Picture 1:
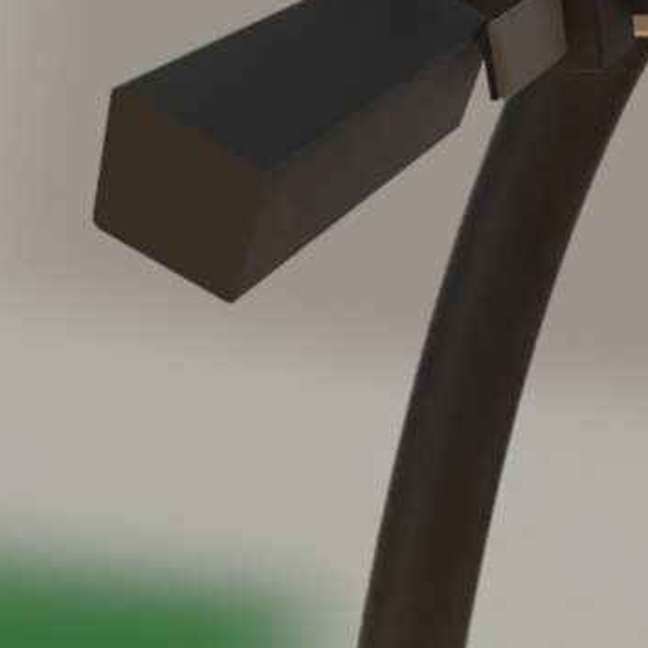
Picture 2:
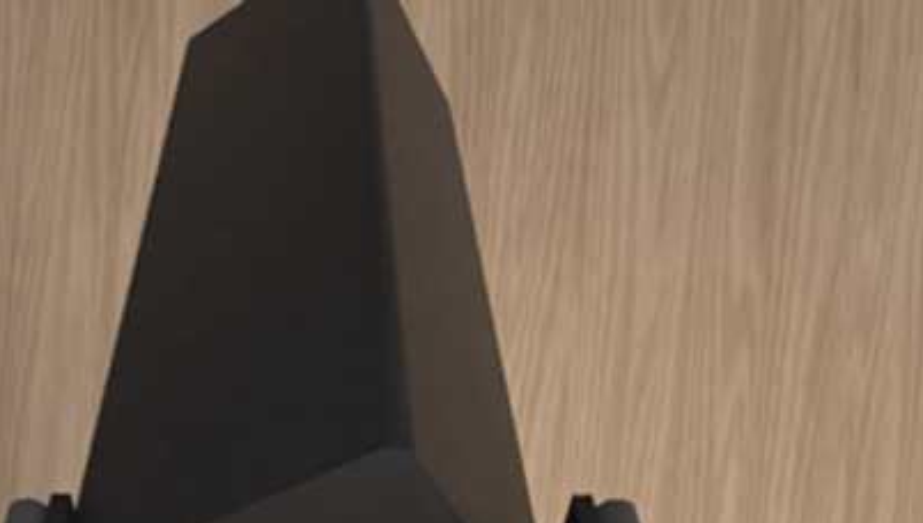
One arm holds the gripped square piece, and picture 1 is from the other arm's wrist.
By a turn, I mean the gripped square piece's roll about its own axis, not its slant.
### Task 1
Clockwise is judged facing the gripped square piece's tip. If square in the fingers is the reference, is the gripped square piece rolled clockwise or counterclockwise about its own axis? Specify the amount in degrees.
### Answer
clockwise, 30.9°
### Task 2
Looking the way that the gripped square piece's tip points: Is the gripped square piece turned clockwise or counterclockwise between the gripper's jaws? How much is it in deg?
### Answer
counterclockwise, 30.9°
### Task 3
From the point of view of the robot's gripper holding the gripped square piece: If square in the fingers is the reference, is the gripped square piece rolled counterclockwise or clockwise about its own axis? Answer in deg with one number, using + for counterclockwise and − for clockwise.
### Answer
+30.9
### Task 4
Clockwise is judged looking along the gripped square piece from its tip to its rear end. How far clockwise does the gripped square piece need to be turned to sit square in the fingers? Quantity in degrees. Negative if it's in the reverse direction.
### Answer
-30.9
